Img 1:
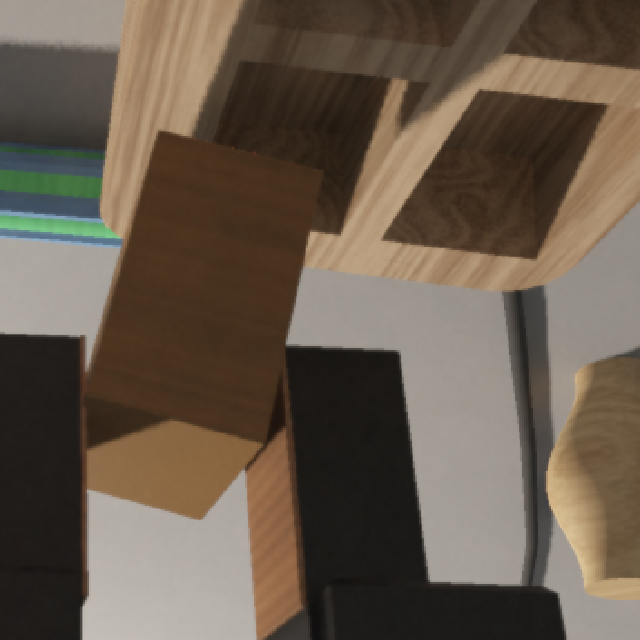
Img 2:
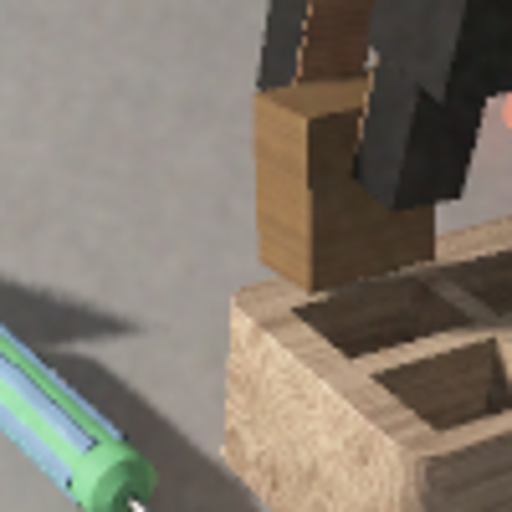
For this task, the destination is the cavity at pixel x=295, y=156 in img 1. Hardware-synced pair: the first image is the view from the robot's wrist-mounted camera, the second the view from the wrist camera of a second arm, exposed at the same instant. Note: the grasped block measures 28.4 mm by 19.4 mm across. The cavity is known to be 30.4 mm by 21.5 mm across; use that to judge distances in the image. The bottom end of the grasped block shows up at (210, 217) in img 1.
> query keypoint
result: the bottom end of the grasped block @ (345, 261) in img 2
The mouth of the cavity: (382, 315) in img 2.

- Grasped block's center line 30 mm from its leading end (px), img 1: (158, 427)
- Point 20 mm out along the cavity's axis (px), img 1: (287, 293)
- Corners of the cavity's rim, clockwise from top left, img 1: (240, 60), (430, 82), (340, 235), (186, 215)
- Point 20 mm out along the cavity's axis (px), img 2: (392, 225)
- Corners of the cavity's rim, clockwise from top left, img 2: (287, 308), (412, 274), (478, 322), (350, 360)
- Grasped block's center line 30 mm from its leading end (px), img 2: (343, 116)
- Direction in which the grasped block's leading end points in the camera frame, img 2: [0.07, 0.90, 0.43]
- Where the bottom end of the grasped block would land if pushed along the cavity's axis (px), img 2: (341, 297)
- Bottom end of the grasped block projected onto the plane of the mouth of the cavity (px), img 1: (215, 163)
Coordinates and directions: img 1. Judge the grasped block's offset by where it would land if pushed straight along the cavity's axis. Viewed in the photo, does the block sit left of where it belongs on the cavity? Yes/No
Yes
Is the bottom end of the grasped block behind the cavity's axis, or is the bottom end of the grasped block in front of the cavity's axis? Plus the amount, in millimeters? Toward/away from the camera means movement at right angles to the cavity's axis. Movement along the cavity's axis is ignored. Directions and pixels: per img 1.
Behind, 1 mm
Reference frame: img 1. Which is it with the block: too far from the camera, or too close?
Too far from the camera, 1 mm.
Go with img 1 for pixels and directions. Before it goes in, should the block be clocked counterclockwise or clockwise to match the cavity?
counterclockwise
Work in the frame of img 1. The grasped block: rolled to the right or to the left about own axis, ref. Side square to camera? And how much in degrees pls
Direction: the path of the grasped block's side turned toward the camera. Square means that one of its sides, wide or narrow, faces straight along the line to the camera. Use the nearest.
Right, 5.9 degrees
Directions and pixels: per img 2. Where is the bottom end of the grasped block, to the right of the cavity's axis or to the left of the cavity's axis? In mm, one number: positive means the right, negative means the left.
-8
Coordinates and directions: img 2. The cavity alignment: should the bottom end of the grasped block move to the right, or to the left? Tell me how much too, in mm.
Right, 8 mm
